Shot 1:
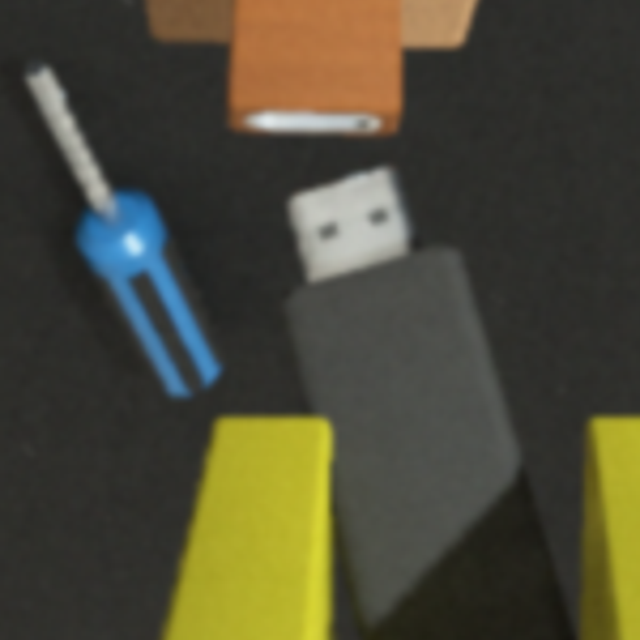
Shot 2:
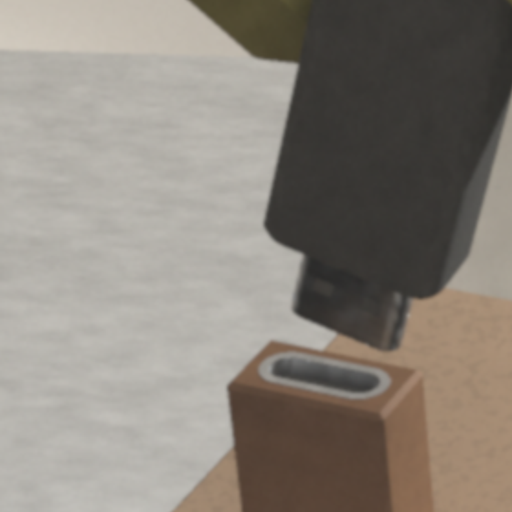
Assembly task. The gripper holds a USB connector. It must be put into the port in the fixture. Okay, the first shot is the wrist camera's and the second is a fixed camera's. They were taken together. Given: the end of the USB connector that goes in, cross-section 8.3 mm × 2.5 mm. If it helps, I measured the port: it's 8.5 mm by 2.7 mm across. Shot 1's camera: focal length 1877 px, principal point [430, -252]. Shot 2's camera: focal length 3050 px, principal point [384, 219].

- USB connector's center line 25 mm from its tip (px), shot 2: [420, 18]

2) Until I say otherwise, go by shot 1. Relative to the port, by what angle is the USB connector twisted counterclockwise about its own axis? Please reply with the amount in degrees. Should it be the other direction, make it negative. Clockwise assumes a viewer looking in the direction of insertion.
5
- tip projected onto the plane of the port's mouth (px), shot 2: [350, 382]
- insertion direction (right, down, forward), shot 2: [0.08, 0.87, 0.49]
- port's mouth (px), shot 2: [324, 375]
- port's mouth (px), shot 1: [313, 121]

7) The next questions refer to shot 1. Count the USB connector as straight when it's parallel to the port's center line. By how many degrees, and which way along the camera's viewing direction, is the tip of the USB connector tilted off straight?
3° away from the camera

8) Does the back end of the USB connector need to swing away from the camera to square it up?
Yes

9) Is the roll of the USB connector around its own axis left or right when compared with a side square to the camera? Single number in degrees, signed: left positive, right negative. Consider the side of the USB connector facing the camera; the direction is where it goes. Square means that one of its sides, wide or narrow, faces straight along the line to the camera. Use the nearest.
-2
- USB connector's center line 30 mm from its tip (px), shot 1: [462, 623]

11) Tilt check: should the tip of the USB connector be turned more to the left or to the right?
right

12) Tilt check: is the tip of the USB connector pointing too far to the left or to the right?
left

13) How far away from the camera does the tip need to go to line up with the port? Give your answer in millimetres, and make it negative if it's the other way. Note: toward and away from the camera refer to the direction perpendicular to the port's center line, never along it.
0
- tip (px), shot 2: [345, 327]
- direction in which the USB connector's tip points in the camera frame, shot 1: [-0.28, -0.84, 0.46]
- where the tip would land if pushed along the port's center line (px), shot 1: [343, 123]
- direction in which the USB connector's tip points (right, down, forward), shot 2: [-0.20, 0.82, 0.54]

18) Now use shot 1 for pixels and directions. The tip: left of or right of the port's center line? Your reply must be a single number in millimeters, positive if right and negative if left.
2

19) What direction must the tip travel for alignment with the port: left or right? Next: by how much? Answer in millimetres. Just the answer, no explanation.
left, 2 mm
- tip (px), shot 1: [342, 184]
